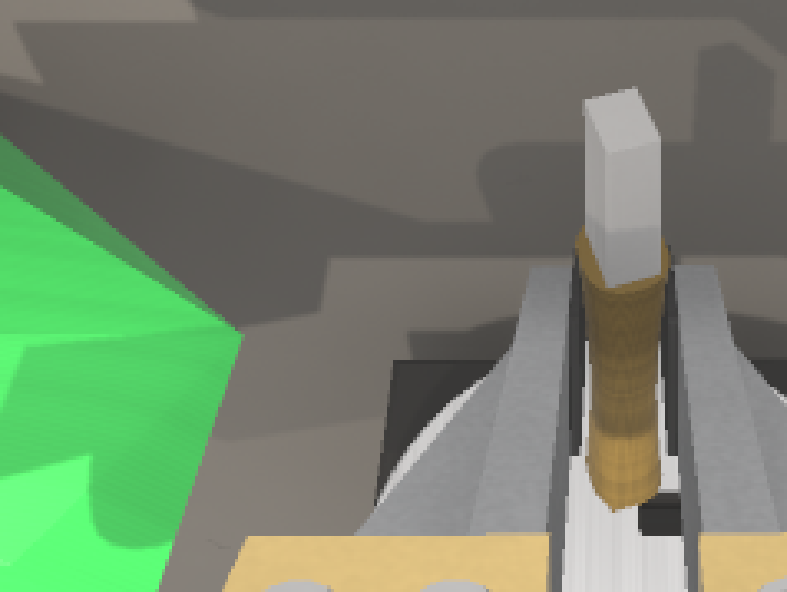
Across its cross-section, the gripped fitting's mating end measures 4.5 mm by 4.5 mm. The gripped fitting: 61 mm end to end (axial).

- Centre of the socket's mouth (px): x=661, y=513
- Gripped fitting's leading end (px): x=623, y=489
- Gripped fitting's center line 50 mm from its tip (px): x=622, y=204
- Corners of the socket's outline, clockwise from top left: x=638, y=491, x=682, y=491, x=684, y=535, x=639, y=535
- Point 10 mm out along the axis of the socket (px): x=663, y=474
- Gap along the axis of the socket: 6.7 mm
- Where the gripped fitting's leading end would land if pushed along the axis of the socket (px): x=624, y=514
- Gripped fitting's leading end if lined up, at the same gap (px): x=662, y=487
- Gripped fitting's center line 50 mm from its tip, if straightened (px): x=622, y=226
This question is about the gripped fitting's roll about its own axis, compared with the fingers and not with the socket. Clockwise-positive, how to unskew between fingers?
+19°
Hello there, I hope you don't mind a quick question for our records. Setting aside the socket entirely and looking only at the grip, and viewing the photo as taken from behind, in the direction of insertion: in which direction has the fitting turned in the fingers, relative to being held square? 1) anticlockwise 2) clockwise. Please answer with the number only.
1
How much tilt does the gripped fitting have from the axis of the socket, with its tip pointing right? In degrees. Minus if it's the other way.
0
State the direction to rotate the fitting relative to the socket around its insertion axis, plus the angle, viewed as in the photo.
clockwise, 19°
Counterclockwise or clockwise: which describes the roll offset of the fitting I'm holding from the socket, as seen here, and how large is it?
Counterclockwise, 19°.
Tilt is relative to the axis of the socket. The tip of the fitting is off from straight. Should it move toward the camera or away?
away
